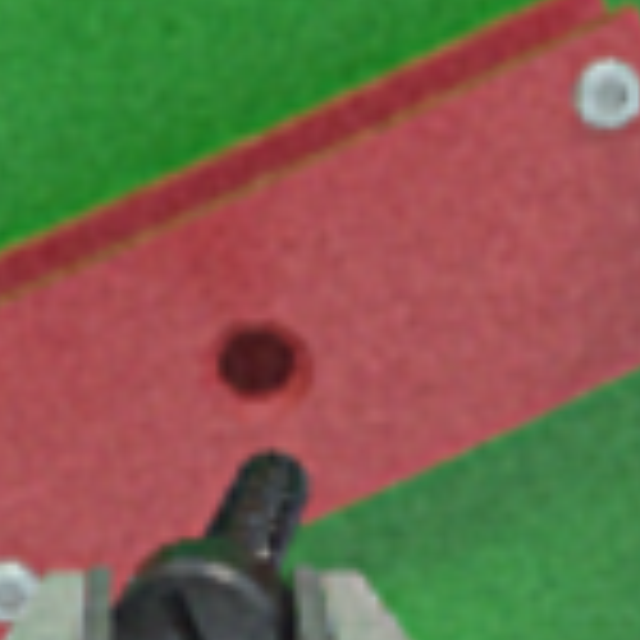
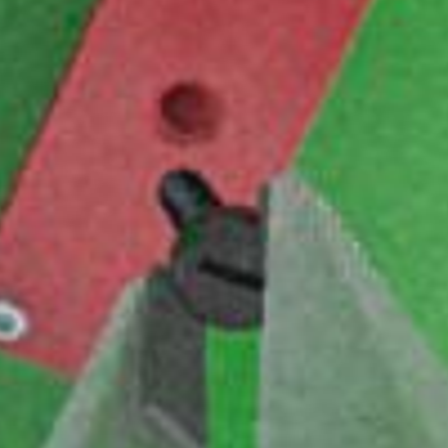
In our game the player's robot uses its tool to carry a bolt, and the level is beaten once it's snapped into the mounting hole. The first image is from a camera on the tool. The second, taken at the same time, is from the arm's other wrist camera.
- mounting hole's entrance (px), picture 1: (257, 372)
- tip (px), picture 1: (274, 483)
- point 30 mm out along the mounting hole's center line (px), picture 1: (278, 506)
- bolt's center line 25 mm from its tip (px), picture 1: (206, 623)
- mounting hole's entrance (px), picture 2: (186, 112)
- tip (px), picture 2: (183, 191)
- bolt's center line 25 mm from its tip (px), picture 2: (231, 265)
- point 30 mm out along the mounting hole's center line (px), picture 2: (184, 211)
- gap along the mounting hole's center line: 25.0 mm
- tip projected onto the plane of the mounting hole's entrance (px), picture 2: (185, 111)
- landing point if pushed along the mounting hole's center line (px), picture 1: (257, 374)
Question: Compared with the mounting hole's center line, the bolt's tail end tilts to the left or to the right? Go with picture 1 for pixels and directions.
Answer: left
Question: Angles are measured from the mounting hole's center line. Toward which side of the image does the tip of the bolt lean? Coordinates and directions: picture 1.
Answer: Right
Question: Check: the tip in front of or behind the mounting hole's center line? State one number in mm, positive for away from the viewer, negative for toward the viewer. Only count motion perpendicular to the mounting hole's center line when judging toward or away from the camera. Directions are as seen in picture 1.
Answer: 0.2
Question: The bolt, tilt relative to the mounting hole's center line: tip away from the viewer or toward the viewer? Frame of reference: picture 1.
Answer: away
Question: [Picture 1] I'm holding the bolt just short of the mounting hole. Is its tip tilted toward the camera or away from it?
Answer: Away from the camera.
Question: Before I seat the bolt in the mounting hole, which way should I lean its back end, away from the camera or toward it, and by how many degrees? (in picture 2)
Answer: Away from the camera, by 8 degrees.
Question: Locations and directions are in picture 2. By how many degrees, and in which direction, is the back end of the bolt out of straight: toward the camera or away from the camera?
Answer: 8°, toward the camera
